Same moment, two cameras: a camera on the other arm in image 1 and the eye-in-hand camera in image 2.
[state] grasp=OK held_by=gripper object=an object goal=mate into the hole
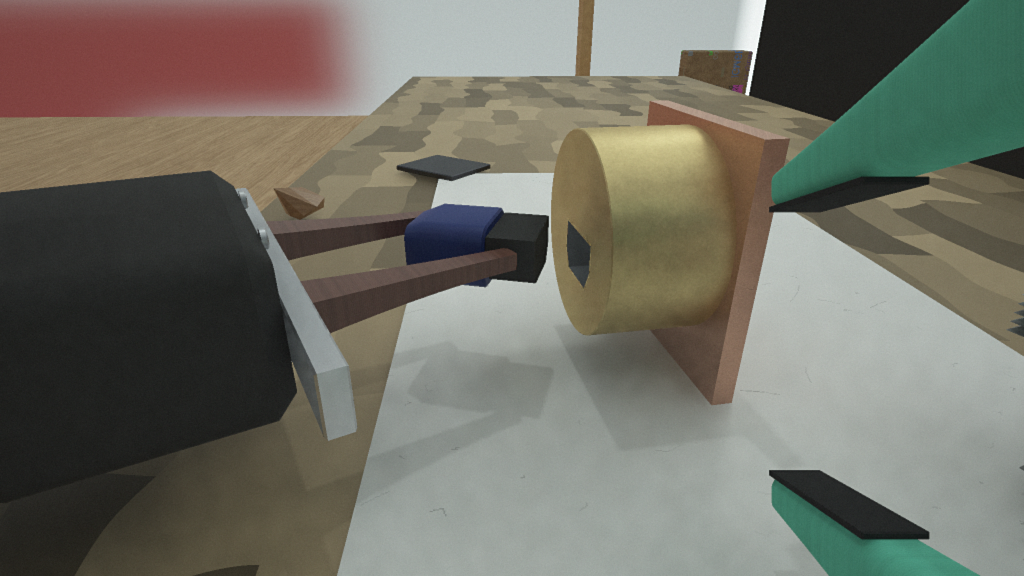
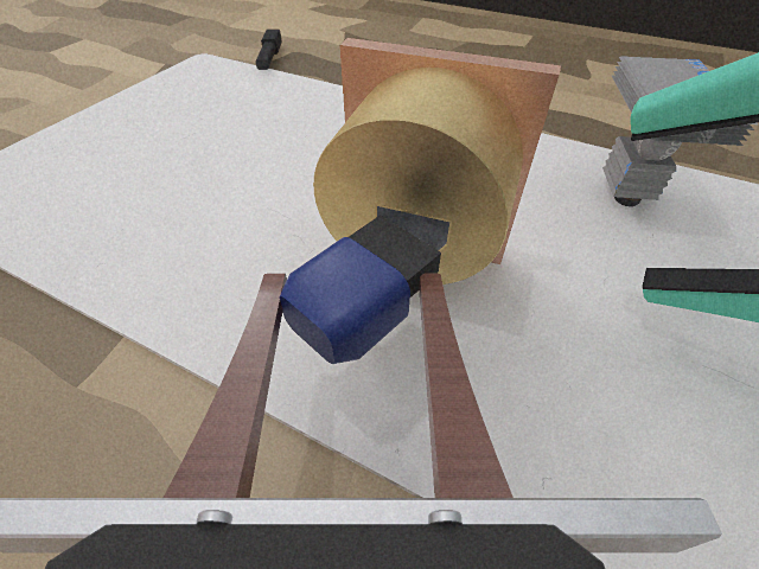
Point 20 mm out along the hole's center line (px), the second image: [391, 274]
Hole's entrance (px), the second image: [411, 231]
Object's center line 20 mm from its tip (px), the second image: [361, 287]
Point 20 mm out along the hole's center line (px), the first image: [514, 259]

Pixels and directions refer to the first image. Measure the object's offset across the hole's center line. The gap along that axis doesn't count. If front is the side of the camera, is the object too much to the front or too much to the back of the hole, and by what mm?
Too much to the front, 3.7 mm.

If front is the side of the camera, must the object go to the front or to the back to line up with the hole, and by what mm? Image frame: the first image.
To the back, 3.7 mm.
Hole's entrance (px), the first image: [577, 255]

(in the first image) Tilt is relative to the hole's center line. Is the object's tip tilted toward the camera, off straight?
Yes.

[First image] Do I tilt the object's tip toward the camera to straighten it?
No.
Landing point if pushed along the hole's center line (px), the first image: [580, 247]
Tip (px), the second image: [408, 250]
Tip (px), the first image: [541, 250]
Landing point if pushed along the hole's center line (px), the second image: [419, 225]
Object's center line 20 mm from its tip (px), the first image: [477, 245]

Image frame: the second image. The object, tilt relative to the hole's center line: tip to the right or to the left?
Right

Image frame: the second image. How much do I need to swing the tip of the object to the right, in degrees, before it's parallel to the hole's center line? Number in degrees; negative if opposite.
-23

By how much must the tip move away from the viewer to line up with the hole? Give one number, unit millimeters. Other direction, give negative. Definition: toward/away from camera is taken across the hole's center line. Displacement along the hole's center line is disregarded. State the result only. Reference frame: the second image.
4.0

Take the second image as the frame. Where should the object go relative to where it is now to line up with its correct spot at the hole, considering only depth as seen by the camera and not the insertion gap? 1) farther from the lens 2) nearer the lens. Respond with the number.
1
